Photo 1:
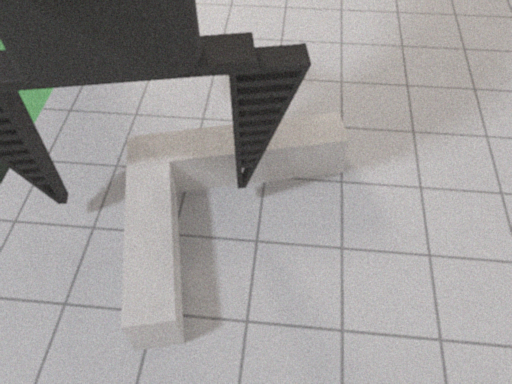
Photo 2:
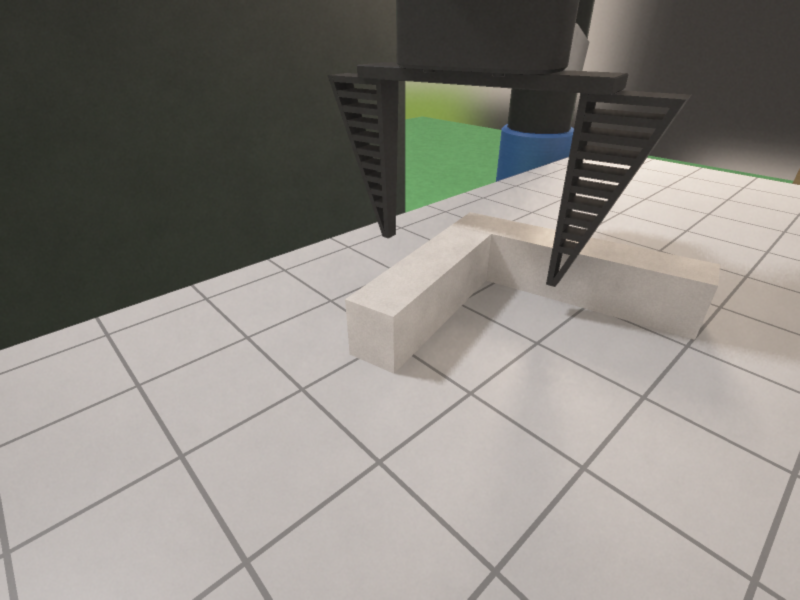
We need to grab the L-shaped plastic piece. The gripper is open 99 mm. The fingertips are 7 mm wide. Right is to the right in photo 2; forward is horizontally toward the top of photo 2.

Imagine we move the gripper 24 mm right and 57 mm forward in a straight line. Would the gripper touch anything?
Yes.
